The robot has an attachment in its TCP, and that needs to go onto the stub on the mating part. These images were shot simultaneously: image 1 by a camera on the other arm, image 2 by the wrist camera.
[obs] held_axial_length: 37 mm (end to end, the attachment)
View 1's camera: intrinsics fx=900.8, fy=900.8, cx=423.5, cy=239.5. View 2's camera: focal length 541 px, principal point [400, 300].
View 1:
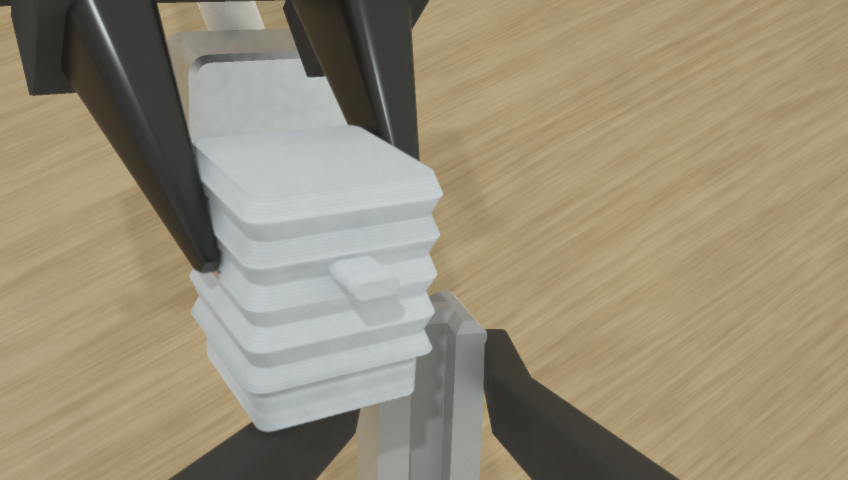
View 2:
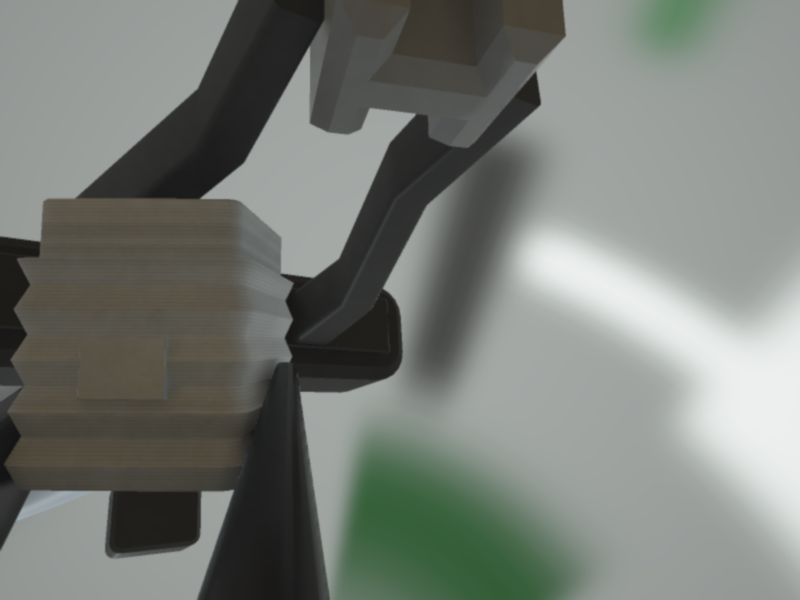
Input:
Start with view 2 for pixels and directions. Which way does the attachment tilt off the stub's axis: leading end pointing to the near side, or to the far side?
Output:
near side

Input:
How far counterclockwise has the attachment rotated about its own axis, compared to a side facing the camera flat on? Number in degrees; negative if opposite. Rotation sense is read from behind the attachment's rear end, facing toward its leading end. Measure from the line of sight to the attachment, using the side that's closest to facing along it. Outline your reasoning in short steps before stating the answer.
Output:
Across its leading end, its midline runs from [93, 220] to [265, 221]
Square to the camera, that would run from [80, 212] to [266, 228]
So it's rolled about 23° counterclockwise
=> +23

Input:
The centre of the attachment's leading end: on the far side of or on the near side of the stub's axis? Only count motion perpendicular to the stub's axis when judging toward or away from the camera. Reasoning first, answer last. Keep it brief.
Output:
View 2: leading end at [179, 221], stub at [422, 102]
View 1: leading end at [308, 372], stub at [420, 307]
Let g be the gap along the axis, d the offset away from view 2's camera, and s the offset to the right in view 2
s ≈ -29.7 mm
In view 2 it looks 15.3 mm out along the axis: 0.86 g + 0.49 d + 0.14 s = 15.3
In view 1 it looks -11.1 mm out along the axis: 0.93 g - 0.34 d + 0.11 s = -11.1
Solving: g = 3.7 mm, d = 33.2 mm
=> far side

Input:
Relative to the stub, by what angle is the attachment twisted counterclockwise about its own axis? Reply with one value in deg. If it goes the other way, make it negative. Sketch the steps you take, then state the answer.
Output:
Across its leading end, its midline runs from [93, 220] to [265, 221]
Matched to the stub, that would run from [83, 215] to [267, 226]
So it's rolled about 16° counterclockwise
=> +16

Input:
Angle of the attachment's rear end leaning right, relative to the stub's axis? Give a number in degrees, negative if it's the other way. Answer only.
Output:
0
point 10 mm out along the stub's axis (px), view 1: [422, 261]
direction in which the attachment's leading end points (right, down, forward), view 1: [-0.06, 0.92, 0.39]
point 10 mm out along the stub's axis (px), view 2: [425, 189]
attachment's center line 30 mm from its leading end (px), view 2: [171, 419]
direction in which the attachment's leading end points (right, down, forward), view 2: [0.00, -1.00, 0.08]
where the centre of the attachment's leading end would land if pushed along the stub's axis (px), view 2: [180, 198]
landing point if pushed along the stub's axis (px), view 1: [308, 393]

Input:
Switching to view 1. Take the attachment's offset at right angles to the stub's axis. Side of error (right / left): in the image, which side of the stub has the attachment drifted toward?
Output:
Left

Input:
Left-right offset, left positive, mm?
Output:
20.3 mm
